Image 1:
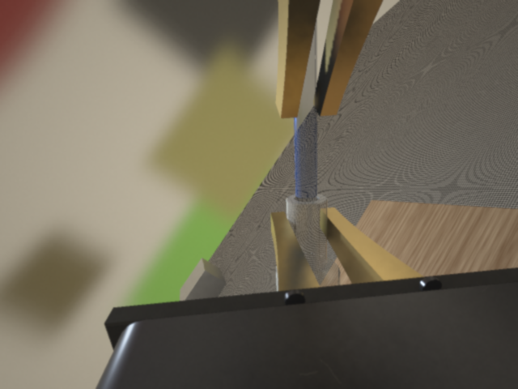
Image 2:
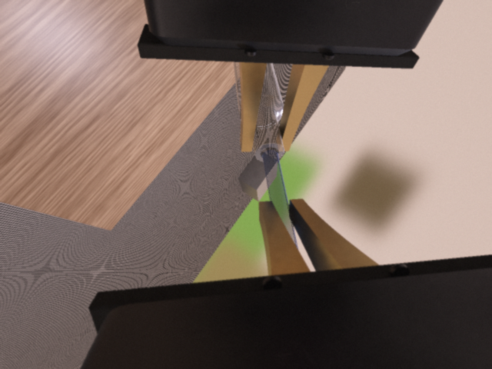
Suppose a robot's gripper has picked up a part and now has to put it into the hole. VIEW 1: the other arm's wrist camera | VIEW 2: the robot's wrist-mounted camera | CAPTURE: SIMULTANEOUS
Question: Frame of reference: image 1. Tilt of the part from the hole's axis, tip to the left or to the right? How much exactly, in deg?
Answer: 0 deg

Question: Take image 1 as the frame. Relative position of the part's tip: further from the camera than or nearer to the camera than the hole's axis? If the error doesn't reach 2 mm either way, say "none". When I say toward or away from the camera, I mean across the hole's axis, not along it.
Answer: none

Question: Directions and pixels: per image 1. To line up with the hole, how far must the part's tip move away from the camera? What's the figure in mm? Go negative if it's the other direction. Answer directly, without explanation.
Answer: 0.1

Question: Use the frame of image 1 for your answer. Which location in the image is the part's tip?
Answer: [306, 195]

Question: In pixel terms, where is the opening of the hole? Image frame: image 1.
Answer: [306, 198]

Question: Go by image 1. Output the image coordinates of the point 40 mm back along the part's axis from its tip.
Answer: [305, 98]

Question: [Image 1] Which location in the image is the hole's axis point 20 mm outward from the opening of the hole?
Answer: [305, 152]

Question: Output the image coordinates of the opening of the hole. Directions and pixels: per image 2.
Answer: [269, 153]

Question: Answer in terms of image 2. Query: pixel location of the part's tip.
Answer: [270, 155]

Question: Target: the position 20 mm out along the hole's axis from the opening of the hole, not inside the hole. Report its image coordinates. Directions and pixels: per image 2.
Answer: [274, 181]

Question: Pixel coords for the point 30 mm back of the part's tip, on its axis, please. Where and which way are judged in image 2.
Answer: [278, 199]

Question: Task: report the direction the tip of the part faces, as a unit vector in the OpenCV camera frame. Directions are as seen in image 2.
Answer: [-0.10, -0.84, 0.53]

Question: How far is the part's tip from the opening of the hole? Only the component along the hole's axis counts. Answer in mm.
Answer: 1.3 mm

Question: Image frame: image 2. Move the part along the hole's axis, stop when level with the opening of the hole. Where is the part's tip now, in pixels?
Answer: [269, 153]

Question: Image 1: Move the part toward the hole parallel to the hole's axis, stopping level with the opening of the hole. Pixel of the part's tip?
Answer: [306, 198]
